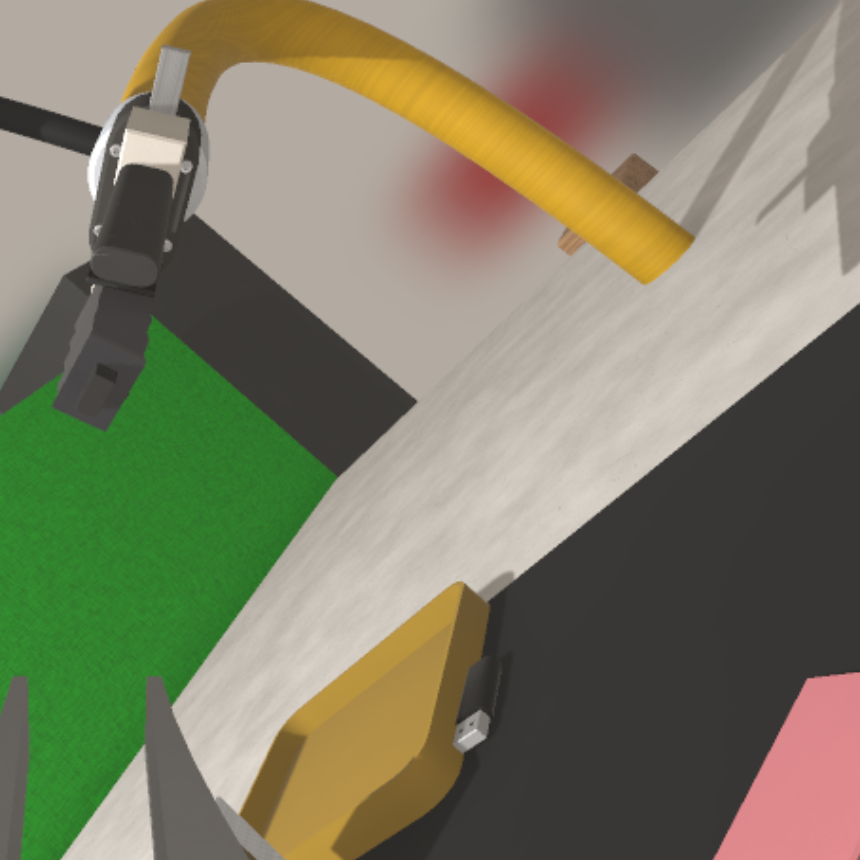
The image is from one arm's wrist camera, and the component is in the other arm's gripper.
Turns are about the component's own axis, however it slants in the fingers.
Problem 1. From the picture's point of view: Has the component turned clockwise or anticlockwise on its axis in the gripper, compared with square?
clockwise
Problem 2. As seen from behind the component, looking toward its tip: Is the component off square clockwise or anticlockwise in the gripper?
anticlockwise
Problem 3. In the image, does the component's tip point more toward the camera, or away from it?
toward
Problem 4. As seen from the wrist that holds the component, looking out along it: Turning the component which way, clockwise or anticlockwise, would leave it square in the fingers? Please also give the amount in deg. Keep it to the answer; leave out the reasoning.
14° clockwise
